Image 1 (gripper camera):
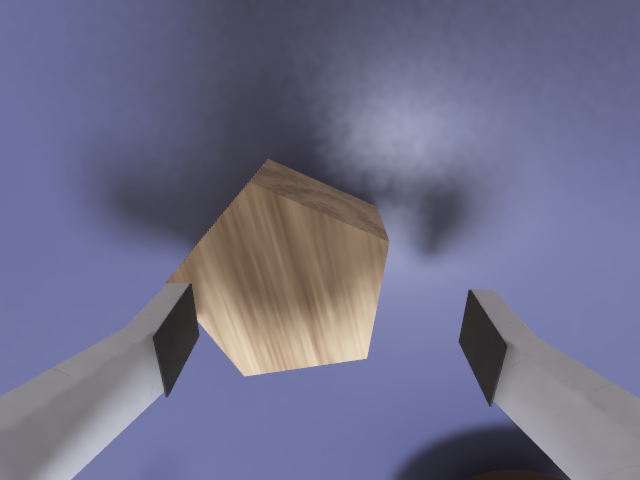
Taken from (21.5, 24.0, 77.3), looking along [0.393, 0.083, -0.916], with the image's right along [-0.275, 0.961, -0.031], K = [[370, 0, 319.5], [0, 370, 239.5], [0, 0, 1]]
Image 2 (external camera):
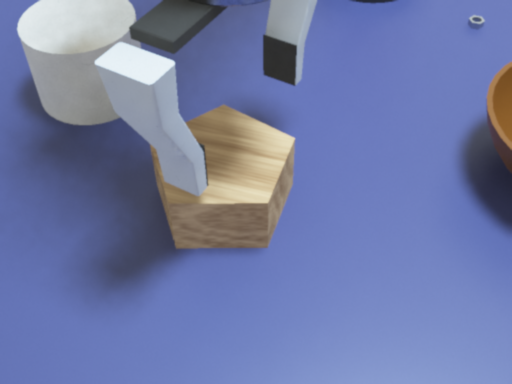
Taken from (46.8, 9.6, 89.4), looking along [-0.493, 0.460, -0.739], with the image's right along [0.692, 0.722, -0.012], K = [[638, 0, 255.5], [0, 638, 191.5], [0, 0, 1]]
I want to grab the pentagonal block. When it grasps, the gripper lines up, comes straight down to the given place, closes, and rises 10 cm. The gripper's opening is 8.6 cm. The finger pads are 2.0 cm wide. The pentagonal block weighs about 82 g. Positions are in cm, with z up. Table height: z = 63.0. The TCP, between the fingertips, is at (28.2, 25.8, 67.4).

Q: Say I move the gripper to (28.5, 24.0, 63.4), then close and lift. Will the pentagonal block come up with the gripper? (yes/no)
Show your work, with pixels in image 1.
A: Open fingertips: (182, 252) and (386, 256)
Their height above the table: 0.4 cm
Way in: clear.
The fingers overlap it by 3.1 cm from their tips.
Width at the pads: 7.3 cm
Once gripped, the pads press on it head-on.
Weight: about 82 g
Center of mass: (288, 270), 0.2 cm horizontally from the middle of where it's gripped
The pads can hold that.
Answer: yes
